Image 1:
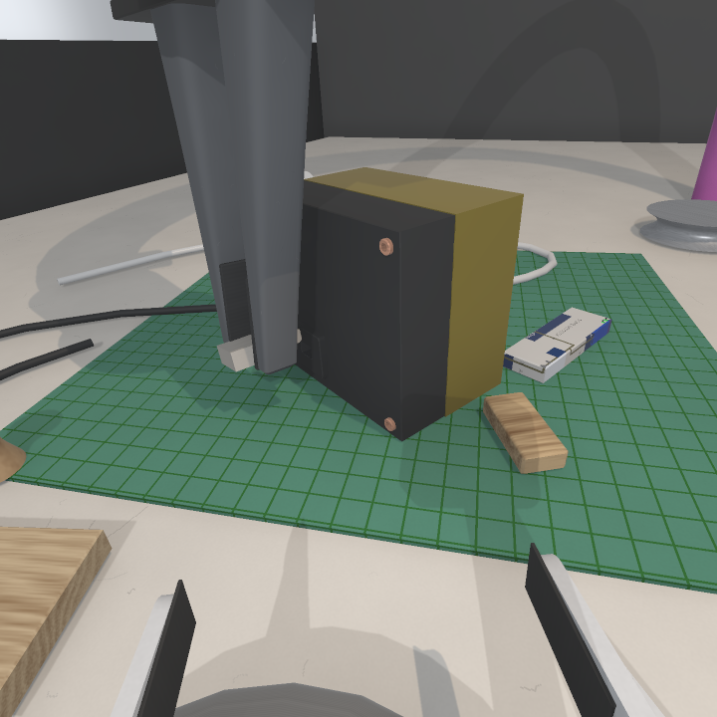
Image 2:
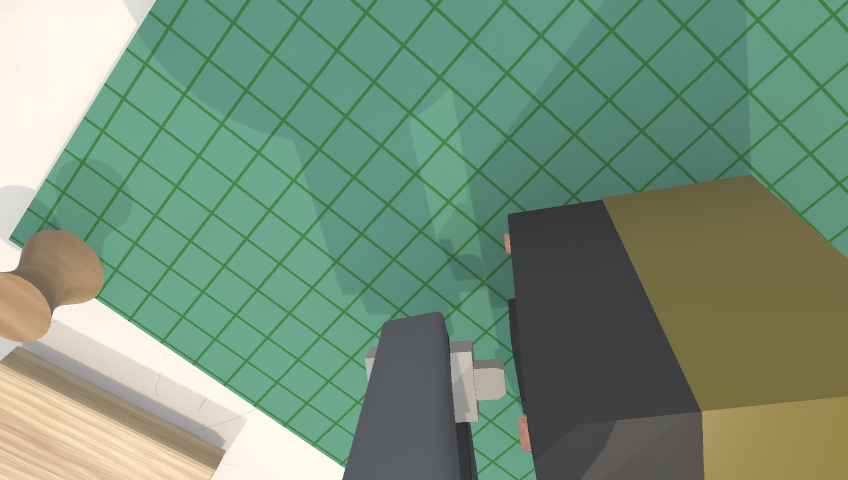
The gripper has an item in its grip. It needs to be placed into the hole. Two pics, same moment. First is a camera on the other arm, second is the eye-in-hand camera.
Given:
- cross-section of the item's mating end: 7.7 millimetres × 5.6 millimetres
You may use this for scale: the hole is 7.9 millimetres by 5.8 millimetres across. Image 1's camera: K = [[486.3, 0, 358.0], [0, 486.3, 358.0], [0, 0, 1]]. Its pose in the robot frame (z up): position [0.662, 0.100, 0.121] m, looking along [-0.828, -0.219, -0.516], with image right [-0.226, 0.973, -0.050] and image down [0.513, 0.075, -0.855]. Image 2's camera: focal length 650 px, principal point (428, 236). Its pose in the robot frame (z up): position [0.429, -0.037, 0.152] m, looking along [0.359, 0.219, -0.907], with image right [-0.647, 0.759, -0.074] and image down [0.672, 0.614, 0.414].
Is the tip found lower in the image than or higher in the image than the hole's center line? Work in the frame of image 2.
Lower

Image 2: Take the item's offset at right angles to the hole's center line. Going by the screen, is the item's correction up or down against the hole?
The correction is up on the screen.
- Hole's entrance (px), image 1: (306, 350)

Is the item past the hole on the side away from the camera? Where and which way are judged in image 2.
No

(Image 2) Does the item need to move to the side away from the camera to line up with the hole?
Yes

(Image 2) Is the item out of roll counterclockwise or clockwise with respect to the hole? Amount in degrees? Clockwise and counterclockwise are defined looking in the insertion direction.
Counterclockwise, 14°

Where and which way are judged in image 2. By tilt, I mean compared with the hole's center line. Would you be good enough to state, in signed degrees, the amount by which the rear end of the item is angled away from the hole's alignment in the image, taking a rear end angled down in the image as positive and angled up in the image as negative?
-3°
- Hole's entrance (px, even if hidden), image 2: (515, 355)

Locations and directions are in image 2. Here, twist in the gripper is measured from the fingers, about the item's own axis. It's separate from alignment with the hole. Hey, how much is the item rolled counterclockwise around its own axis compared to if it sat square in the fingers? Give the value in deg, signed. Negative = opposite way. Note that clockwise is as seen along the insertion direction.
14
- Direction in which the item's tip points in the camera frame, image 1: [0.82, -0.33, 0.47]
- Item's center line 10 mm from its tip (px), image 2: (462, 380)
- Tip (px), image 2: (504, 378)
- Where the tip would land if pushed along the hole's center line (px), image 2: (517, 376)
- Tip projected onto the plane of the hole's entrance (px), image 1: (303, 331)

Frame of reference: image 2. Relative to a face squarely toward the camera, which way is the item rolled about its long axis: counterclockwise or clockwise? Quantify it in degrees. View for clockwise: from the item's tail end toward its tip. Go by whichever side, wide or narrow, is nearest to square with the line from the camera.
Clockwise, 23°
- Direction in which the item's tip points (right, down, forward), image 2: [0.99, -0.09, -0.12]
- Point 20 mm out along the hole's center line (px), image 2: (435, 365)
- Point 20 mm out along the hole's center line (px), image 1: (265, 367)
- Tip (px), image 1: (297, 333)

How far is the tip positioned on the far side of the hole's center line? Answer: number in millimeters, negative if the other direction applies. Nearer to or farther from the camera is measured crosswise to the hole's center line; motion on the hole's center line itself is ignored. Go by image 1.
-4.5

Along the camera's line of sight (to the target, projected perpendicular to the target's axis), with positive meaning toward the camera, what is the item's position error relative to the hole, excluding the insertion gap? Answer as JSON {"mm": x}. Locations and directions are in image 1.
{"mm": 4.5}
